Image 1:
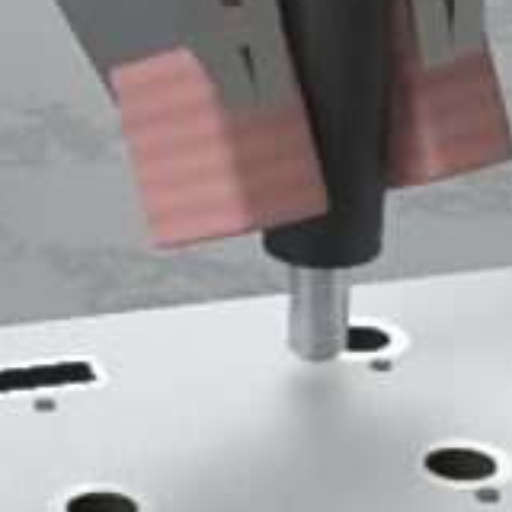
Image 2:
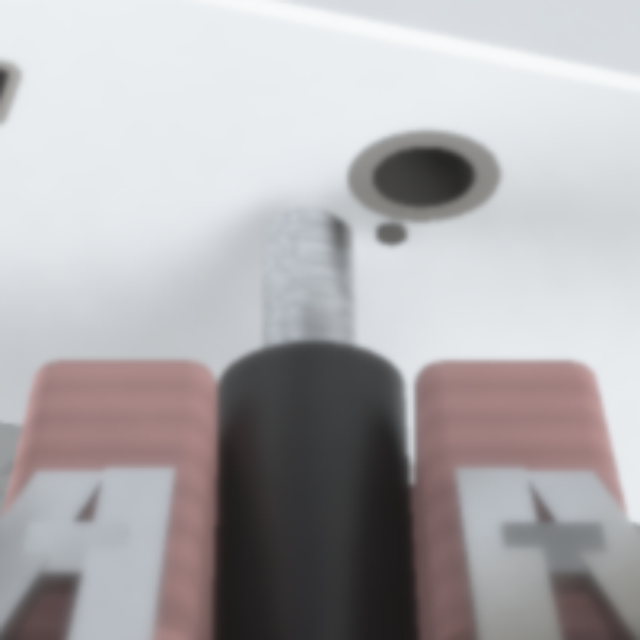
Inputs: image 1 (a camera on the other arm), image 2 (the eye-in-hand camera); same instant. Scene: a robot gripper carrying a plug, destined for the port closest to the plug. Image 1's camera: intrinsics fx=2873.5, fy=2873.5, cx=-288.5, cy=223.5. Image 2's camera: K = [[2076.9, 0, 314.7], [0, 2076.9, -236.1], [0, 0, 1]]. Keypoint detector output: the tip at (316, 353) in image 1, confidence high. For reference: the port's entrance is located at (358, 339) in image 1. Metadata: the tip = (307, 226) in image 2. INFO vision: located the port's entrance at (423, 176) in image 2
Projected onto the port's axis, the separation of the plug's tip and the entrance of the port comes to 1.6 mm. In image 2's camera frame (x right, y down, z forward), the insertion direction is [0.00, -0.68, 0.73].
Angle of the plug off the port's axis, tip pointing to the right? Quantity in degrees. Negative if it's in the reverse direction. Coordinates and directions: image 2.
-0.8
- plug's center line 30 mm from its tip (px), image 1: (330, 49)
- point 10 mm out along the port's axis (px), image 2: (431, 322)

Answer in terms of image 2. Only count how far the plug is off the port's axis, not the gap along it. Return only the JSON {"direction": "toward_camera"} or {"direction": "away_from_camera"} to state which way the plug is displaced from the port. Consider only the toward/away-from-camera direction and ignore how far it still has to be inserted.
{"direction": "away_from_camera"}

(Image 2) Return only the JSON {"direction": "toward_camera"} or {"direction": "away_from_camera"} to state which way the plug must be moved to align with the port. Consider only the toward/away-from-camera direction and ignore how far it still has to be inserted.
{"direction": "toward_camera"}

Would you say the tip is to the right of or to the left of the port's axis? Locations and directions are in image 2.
left

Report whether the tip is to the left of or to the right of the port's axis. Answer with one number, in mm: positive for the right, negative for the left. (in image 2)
-7.1
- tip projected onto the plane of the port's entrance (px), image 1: (316, 368)
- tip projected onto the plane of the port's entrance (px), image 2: (307, 204)
